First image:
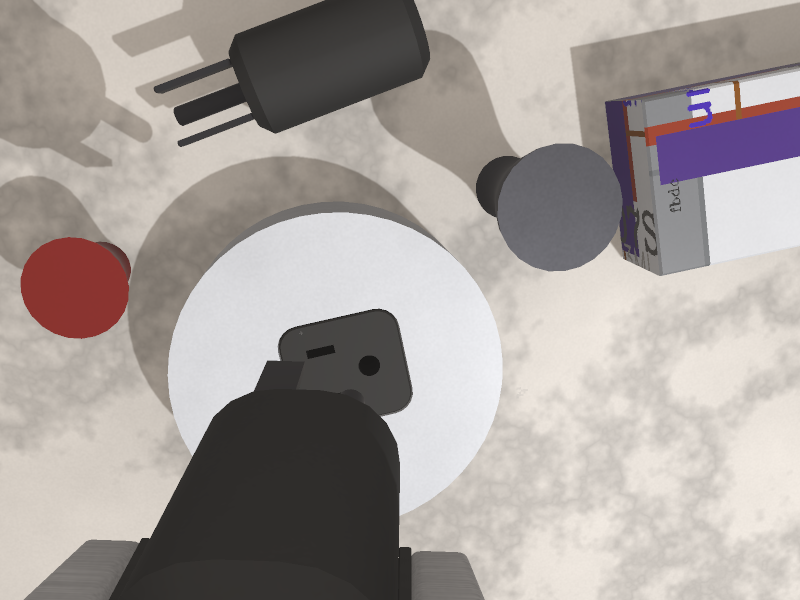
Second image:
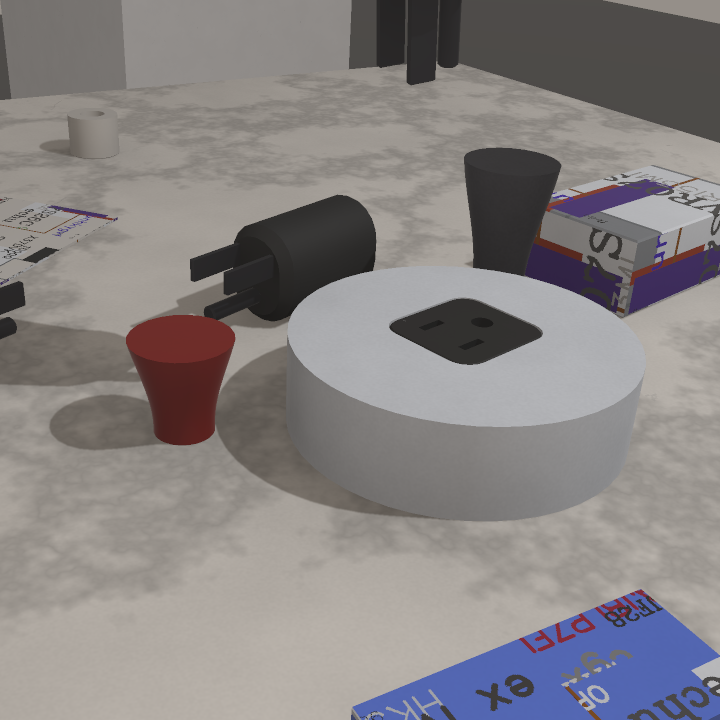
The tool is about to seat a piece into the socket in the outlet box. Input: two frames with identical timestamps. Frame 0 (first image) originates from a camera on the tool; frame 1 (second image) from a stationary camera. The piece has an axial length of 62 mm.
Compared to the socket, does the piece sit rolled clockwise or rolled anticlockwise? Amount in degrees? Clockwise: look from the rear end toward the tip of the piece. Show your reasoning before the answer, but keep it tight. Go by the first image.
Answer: Across its tip, its midline runs from (268, 397) to (364, 401)
Matched to the socket, that would run from (270, 407) to (363, 391)
So it's rolled about 13° clockwise
So: 13 deg clockwise

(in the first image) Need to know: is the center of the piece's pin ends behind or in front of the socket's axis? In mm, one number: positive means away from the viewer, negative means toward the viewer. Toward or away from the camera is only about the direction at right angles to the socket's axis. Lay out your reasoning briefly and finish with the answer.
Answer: The first image: tip at (316, 399), socket at (346, 370)
The second image: tip at (425, 69), socket at (465, 328)
Let g be the gap along the axis, d the offset away from the first image's camera, and s the offset to the right in the first image
s ≈ -6.4 mm
In the first image it looks 4.2 mm out along the axis: 0.33 g + 0.94 d + 0.05 s = 4.2
In the second image it looks 55.5 mm out along the axis: 0.9 g - 0.32 d + 0.29 s = 55.5
Solving: g = 58.2 mm, d = -15.6 mm
So: -15.6

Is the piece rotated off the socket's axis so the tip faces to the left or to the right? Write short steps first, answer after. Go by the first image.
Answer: Tip at (316, 399)
30 mm back along its center line: (291, 498)
If it were straight, that would be at (317, 480)
The difference has a component of 26.8 px to the left
At about 7.55 px/mm, that's 26.8 / 7.55 = 3.5 mm
Its rear end leans asin(3.5 / 30) = 7° that way, so its tip points to the right
So: right

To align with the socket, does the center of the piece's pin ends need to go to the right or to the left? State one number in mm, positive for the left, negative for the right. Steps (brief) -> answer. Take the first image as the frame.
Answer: Tip at (316, 399), socket at (346, 370)
Gap along the axis ≈ 58.0 mm
Pushed straight in, it lands at (316, 313)
Its miss has a component of 25.9 px to the left
Scale that way ≈ 4.06 px/mm
Offset = 25.9 / 4.06 = 6.4 mm
So: -6.4

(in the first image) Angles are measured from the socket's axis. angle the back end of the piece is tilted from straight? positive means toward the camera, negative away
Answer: -4°

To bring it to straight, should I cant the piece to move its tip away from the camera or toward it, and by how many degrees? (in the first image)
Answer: Tip away from the camera, 4°
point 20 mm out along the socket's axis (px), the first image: (349, 399)
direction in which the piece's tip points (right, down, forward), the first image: [0.01, -0.32, 0.95]
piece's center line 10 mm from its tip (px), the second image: (426, 23)
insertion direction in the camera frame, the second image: [-0.05, 0.88, 0.46]
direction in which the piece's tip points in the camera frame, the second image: [0.01, 0.82, 0.58]
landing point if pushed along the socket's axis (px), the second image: (406, 310)

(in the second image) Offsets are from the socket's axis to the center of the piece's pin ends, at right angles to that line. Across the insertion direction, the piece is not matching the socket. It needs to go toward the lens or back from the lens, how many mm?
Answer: Toward the lens, 7.7 mm.

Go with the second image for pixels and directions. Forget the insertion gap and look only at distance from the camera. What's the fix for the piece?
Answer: Move it toward the camera.
